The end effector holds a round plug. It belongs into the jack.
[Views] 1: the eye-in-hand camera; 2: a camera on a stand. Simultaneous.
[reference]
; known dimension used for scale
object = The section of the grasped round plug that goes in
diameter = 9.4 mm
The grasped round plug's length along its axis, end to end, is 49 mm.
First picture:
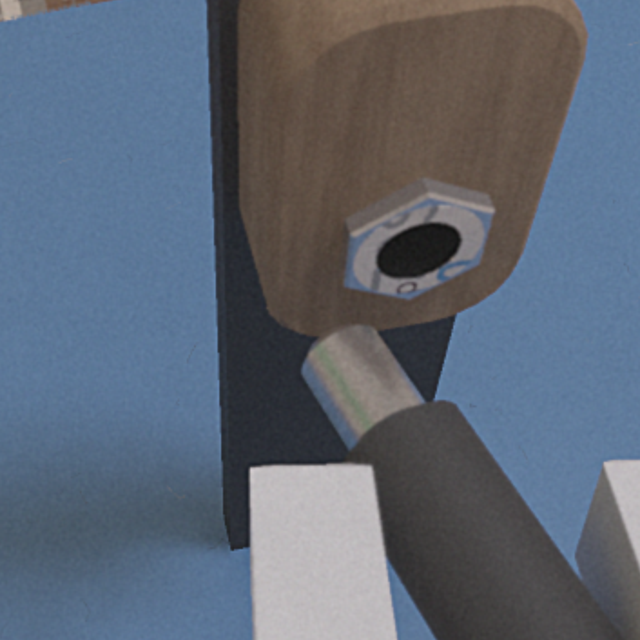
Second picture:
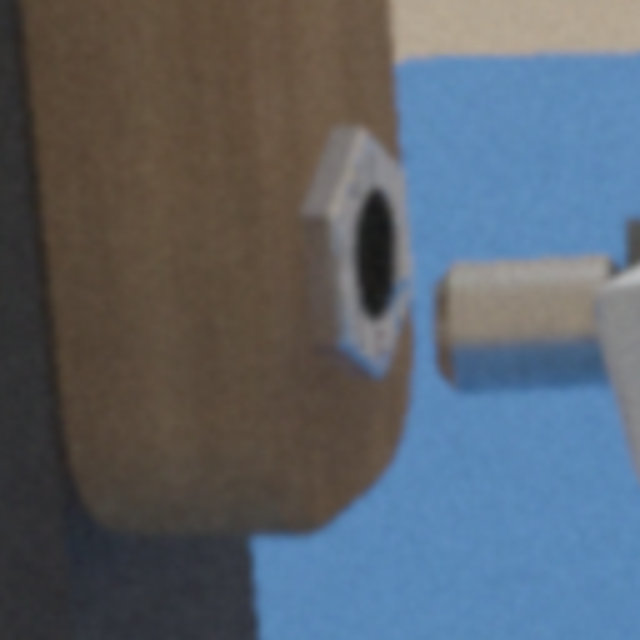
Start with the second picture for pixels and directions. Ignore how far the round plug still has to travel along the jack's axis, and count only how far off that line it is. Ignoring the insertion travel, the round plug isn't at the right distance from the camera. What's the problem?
It's too close to the camera.

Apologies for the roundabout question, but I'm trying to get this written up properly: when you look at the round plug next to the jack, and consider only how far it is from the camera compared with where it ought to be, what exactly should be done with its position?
Move it farther from the camera

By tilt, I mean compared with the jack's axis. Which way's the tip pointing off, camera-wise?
Toward the camera.

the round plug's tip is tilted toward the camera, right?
yes
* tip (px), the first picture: [333, 344]
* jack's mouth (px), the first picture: [418, 251]
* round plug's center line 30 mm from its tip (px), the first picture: [487, 578]
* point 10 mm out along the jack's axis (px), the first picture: [446, 321]
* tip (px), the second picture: [436, 330]
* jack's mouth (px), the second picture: [375, 254]
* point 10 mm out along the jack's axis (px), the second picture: [502, 255]
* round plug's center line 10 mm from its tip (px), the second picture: [575, 322]
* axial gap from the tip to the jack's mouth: 8.7 mm
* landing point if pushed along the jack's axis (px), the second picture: [323, 329]
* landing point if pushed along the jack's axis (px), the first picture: [314, 283]
